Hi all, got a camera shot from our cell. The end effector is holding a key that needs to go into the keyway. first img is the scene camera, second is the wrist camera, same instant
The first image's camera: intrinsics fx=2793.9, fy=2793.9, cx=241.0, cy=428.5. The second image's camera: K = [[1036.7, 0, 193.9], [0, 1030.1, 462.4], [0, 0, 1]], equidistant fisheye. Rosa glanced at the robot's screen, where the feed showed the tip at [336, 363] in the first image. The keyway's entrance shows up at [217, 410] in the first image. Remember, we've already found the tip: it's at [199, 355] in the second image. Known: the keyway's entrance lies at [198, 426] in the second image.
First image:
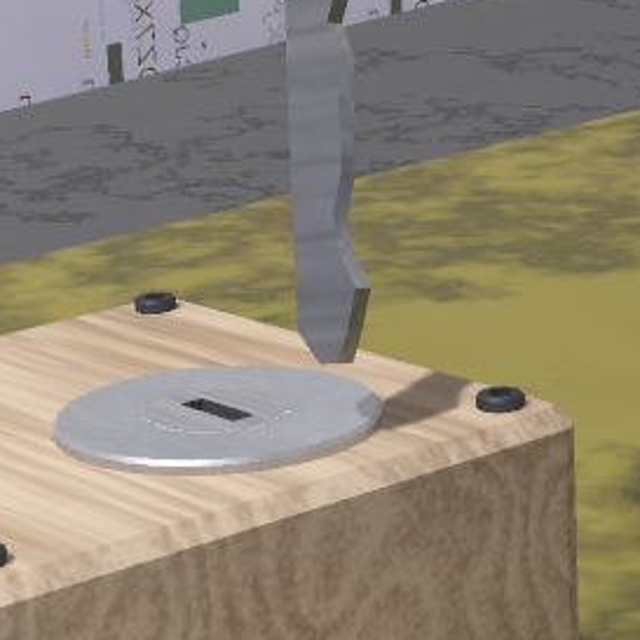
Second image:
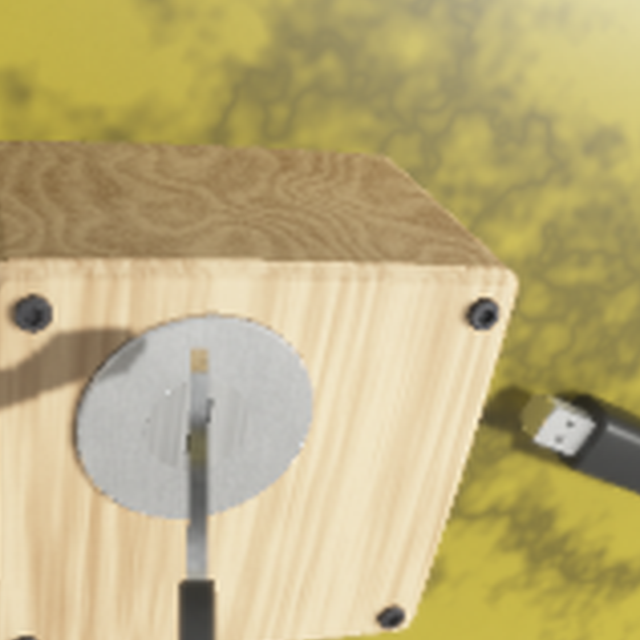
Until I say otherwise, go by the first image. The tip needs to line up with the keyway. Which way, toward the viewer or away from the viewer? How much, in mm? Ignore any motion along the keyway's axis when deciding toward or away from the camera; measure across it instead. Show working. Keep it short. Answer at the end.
The first image: tip at [336, 363], keyway at [217, 410]
The second image: tip at [199, 355], keyway at [198, 426]
Let g be the gap along the axis, d the offset away from the first image's camera, and s the offset to the right in the first image
s ≈ 10.7 mm
In the first image it looks 3.3 mm out along the axis: 0.96 g + 0.29 d - 0.01 s = 3.3
In the second image it looks 3.0 mm across the axis (right is positive): -0.89 d - 0.46 s = 3.0
Solving: g = 6.2 mm, d = -8.9 mm
Final answer: away, 8.9 mm

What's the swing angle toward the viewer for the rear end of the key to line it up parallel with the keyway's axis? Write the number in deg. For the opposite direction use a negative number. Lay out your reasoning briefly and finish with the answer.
If it were straight, the key would be seen about 74° from end-on
It's seen about 92° from end-on
Its rear end leans 92 - 74 = 18° away from the viewer, so its tip points toward the viewer
Final answer: 18

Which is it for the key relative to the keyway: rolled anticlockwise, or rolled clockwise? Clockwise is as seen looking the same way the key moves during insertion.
anticlockwise

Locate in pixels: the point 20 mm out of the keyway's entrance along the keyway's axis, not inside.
[203, 191]

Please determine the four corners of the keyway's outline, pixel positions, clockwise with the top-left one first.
[179, 404], [202, 398], [255, 415], [232, 422]

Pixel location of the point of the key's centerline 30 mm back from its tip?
[322, 15]

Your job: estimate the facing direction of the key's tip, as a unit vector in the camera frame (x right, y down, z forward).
[0.04, 1.00, -0.01]

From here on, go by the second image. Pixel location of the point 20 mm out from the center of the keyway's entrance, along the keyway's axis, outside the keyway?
[242, 531]

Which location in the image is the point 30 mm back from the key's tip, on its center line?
[197, 586]

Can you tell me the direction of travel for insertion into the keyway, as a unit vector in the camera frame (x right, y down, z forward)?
[-0.23, -0.59, 0.78]

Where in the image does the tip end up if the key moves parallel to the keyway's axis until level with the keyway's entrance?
[186, 328]

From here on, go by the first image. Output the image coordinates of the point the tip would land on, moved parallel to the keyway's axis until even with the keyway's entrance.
[340, 432]
